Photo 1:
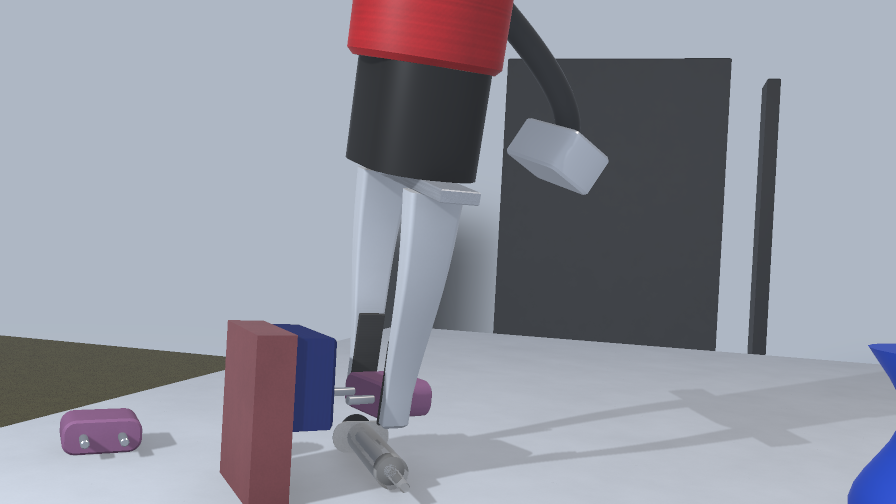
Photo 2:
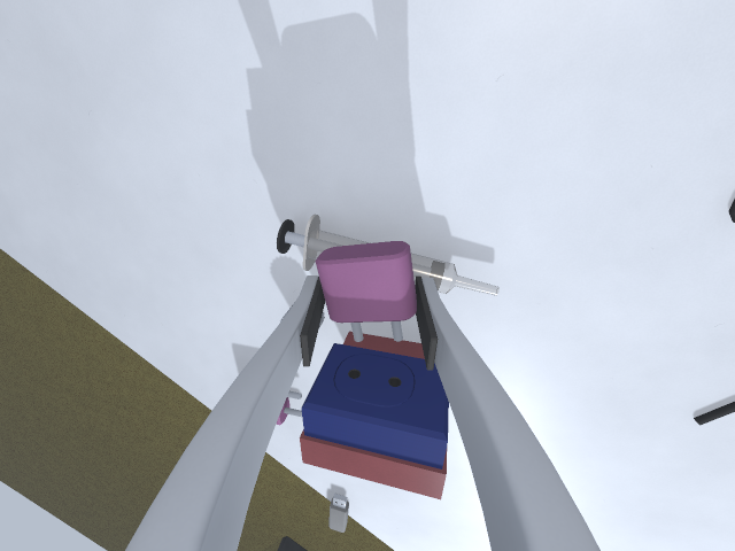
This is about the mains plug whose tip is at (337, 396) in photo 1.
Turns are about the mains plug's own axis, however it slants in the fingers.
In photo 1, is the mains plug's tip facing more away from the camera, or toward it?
Toward

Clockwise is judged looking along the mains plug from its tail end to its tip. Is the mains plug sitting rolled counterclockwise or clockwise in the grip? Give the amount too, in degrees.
11 degrees clockwise

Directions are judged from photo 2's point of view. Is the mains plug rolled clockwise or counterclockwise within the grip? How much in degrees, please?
11 degrees clockwise
